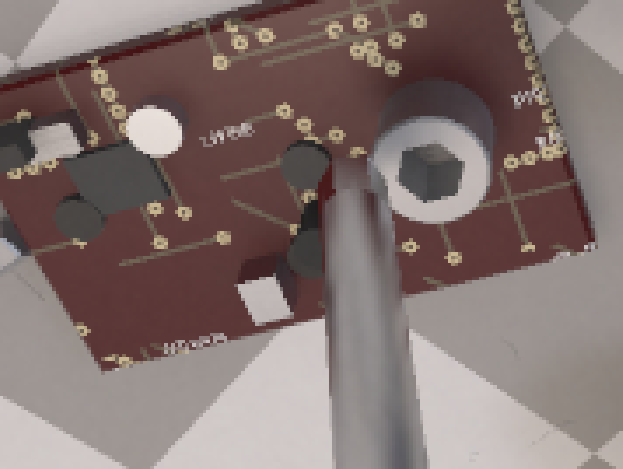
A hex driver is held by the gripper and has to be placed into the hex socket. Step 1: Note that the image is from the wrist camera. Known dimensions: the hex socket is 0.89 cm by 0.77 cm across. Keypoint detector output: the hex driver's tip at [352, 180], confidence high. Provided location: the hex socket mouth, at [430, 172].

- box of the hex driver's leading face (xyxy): [324, 156, 380, 204]
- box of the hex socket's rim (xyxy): [397, 142, 464, 201]
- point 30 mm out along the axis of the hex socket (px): [411, 311]
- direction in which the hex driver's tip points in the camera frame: [-0.16, -0.52, 0.84]
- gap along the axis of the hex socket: 8 mm
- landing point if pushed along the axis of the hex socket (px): [359, 149]
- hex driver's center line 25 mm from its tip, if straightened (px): [324, 301]

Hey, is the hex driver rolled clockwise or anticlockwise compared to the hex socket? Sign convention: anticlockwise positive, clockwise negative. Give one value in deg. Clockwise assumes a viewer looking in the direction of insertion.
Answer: -16

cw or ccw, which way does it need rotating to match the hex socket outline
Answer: ccw

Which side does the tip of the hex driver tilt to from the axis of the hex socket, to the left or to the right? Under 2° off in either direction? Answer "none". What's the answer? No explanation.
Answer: left

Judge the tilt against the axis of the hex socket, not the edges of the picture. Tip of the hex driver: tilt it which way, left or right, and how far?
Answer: 8° to the right

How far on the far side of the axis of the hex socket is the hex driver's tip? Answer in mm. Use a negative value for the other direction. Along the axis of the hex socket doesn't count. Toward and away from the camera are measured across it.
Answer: -1

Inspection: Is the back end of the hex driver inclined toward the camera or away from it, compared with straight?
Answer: The back end is inclined 5° toward the camera.
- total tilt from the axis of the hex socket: 10°
